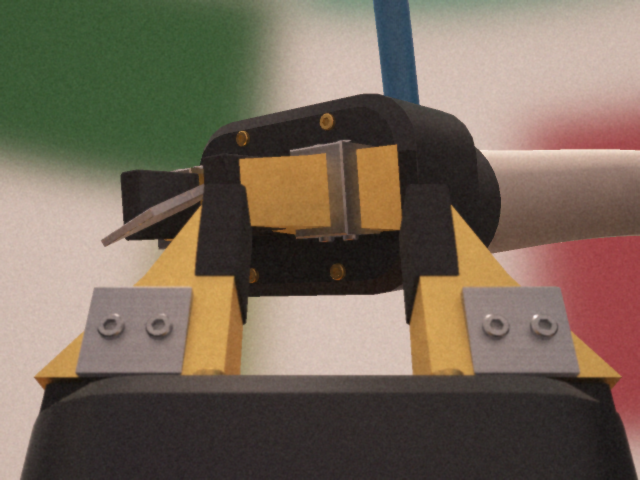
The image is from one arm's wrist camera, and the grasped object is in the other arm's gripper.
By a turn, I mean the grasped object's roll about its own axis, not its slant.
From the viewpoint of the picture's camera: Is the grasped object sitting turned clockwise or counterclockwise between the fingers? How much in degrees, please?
16° counterclockwise
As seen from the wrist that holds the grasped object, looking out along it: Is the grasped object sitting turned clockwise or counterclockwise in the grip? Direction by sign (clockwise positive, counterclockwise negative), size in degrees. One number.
16
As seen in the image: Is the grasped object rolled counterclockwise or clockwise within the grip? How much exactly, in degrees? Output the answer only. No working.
16° counterclockwise
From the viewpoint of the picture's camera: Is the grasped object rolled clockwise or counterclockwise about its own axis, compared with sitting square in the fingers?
Counterclockwise
